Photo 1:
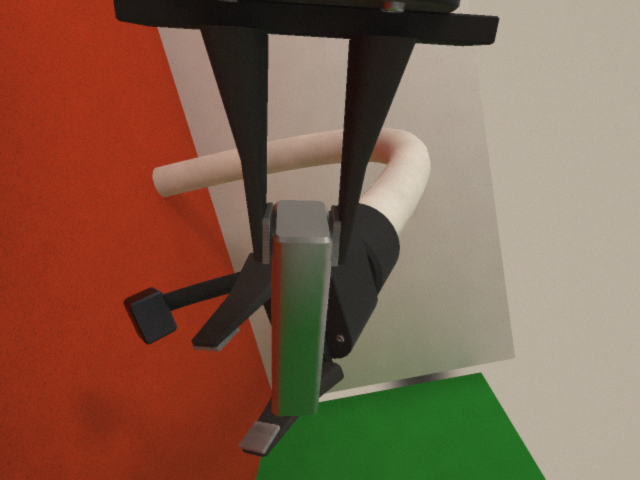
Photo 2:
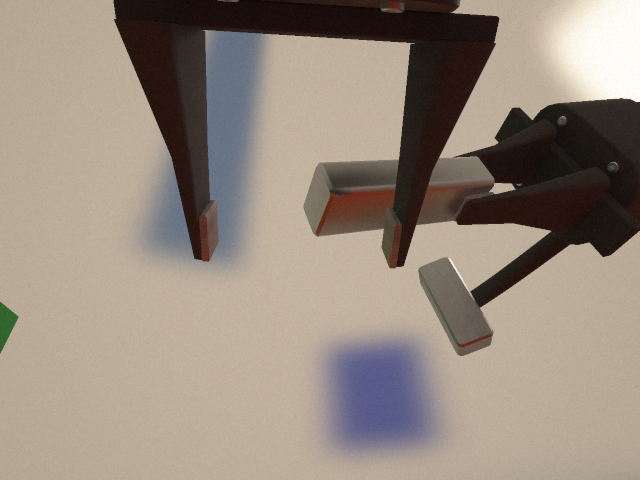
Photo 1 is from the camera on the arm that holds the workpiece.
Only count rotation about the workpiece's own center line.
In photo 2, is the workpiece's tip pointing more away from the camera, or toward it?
Toward

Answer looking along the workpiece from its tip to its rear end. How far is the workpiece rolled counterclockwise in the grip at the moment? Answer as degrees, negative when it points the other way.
-3
